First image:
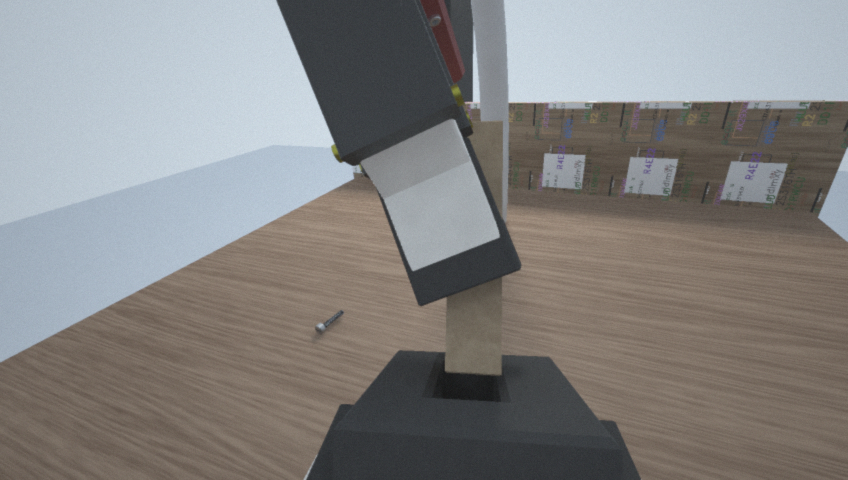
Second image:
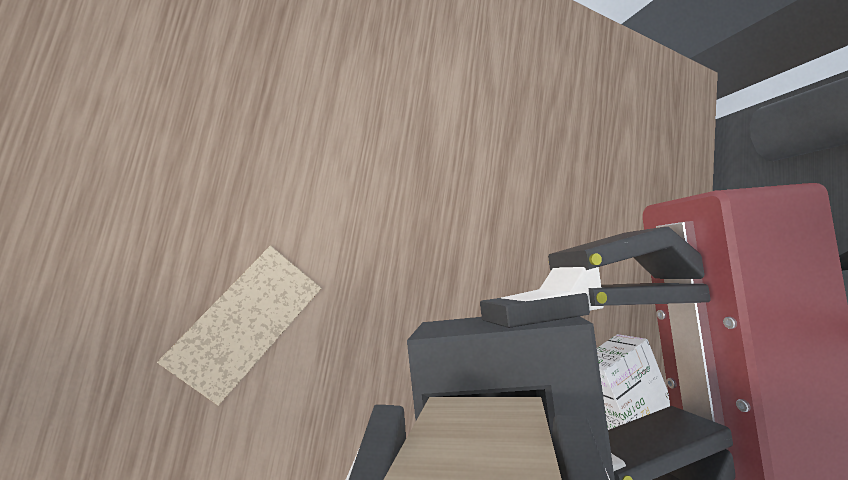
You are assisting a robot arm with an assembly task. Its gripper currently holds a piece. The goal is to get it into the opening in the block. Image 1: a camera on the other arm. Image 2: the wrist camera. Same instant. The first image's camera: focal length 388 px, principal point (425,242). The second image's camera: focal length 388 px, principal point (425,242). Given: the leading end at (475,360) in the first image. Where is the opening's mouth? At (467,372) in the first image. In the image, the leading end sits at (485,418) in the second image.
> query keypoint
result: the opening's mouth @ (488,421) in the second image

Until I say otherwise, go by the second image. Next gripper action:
Tilt the piece's back end 4 deg to the right, pivoting on its leading end. Turn it 2 deg anticlockwise, as seen from its back end. Shift the piece 2.4 mm further from the camera. Then slide it straight in.

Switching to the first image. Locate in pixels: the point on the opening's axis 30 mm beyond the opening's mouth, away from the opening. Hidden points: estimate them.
(468,273)

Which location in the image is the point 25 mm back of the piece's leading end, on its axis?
(476,278)

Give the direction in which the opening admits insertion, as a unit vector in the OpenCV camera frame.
[-0.01, 1.00, -0.04]

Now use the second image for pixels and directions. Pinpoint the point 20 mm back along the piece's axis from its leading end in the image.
(481,445)

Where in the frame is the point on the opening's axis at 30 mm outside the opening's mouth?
(492,466)

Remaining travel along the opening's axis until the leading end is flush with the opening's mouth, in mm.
3.5 mm

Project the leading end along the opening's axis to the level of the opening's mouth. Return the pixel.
(485,414)

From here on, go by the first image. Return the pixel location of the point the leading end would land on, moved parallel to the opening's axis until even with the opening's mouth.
(475,372)
